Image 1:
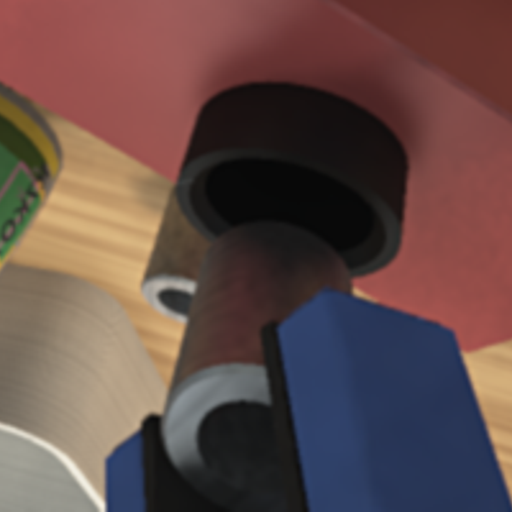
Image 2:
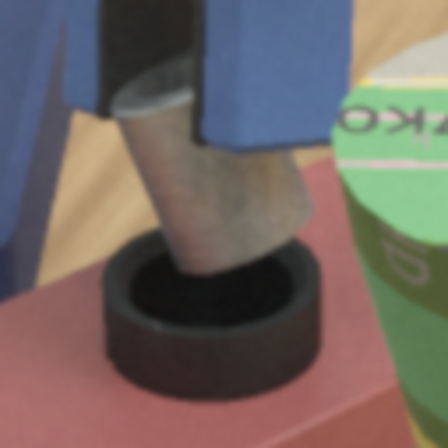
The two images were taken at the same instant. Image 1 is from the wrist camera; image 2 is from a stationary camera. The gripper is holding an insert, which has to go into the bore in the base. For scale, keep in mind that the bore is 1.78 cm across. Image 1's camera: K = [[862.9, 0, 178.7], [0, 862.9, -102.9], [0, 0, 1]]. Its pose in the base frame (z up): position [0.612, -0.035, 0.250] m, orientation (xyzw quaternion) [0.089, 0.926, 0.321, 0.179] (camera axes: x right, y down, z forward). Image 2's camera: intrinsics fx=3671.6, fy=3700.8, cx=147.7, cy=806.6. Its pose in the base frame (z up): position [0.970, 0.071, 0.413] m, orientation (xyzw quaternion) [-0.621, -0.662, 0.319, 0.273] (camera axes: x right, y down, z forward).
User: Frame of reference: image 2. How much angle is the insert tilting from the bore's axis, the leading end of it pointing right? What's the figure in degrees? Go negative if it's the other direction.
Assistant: 20.9

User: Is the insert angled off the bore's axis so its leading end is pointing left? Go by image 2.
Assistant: No

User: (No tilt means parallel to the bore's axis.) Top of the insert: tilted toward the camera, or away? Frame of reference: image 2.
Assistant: Away

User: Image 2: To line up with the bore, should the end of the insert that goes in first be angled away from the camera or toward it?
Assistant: away

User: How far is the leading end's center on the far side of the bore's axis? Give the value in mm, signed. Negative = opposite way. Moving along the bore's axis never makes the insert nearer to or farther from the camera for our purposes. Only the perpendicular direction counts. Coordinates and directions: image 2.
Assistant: -1.0

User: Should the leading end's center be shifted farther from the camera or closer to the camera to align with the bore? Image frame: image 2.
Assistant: Farther
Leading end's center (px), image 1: (275, 288)
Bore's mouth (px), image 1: (284, 218)
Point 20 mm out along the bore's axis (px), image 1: (241, 427)
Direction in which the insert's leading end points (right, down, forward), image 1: [0.20, -0.28, 0.94]
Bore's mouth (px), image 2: (211, 276)
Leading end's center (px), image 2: (245, 235)
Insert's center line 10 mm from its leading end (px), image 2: (209, 149)
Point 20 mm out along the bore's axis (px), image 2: (206, 108)
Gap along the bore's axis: 5.5 mm
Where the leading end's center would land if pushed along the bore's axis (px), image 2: (246, 280)
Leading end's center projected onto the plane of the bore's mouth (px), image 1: (285, 238)
